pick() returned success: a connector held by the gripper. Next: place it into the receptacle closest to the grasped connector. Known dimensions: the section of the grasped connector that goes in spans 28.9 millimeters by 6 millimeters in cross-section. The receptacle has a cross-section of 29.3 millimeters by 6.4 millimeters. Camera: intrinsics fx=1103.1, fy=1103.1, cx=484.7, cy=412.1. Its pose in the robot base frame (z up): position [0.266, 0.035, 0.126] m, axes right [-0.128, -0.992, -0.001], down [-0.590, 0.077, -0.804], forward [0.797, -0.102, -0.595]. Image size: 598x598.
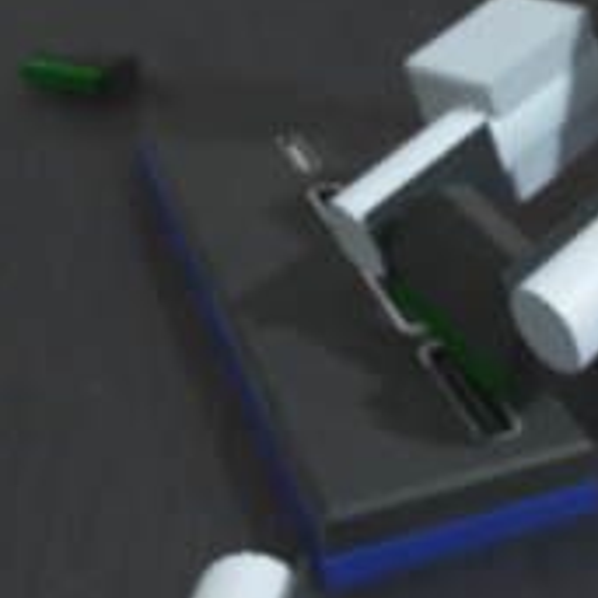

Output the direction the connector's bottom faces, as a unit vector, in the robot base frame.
[0.15, 0.27, -0.95]
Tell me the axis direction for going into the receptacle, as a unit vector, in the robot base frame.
[0.00, 0.00, -1.00]
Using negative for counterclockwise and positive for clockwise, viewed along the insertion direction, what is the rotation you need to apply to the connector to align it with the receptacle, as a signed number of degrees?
+19°
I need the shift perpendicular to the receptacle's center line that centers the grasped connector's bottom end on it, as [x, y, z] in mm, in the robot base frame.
[-7.9, -2.2, 0.0]
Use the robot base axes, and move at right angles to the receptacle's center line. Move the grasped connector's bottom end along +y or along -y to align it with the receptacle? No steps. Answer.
-y
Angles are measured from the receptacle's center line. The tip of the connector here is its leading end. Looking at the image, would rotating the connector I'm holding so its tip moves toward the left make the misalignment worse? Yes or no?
Yes
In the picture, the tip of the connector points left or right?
left
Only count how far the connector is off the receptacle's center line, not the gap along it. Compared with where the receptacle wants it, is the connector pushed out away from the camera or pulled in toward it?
Pushed out
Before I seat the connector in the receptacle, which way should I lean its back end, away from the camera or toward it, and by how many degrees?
Away from the camera, by 8 degrees.
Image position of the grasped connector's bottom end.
[450, 338]
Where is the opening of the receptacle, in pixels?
[468, 387]
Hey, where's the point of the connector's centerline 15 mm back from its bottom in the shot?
[474, 272]
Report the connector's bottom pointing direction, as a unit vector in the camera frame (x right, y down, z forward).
[-0.29, 0.69, 0.66]
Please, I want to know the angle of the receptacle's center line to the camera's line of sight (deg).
55
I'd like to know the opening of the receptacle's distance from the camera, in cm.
19.4 cm
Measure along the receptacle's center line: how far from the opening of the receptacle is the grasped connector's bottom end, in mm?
5 mm
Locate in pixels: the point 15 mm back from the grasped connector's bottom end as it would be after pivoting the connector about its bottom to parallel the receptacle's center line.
[448, 263]
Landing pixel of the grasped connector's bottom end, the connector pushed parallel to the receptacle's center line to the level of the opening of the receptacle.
[451, 363]
